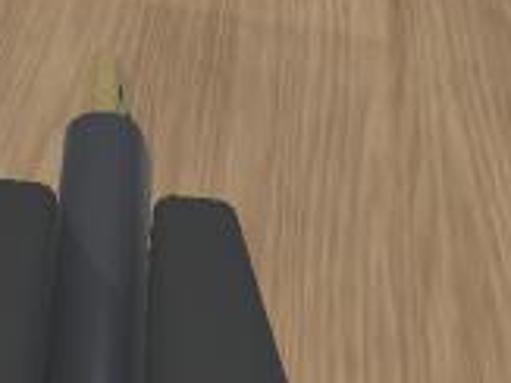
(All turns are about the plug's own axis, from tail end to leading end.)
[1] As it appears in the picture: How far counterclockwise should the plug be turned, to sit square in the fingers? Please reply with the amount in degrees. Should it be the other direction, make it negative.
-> -14.5
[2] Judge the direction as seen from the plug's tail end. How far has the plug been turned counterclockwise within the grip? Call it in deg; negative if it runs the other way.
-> 14.5
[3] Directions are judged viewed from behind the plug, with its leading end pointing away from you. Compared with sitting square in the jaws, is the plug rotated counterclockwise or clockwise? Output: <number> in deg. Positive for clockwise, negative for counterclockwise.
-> -14.5
